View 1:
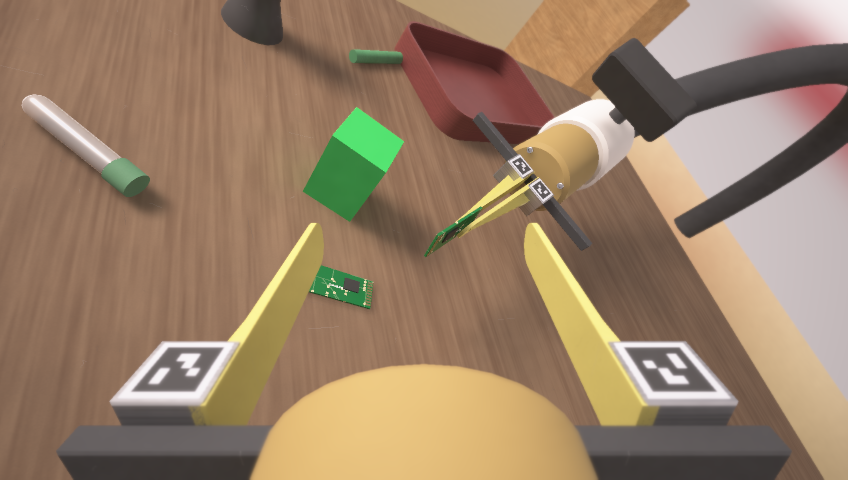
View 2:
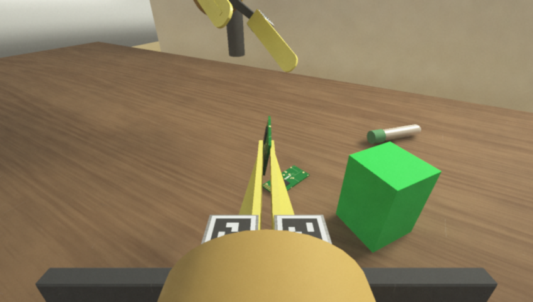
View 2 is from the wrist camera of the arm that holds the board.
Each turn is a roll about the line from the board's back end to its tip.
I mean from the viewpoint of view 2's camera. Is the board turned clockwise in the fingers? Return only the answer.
Yes

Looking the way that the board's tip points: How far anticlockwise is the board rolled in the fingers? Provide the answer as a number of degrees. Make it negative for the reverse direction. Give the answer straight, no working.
-10

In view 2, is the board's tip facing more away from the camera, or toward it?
Away
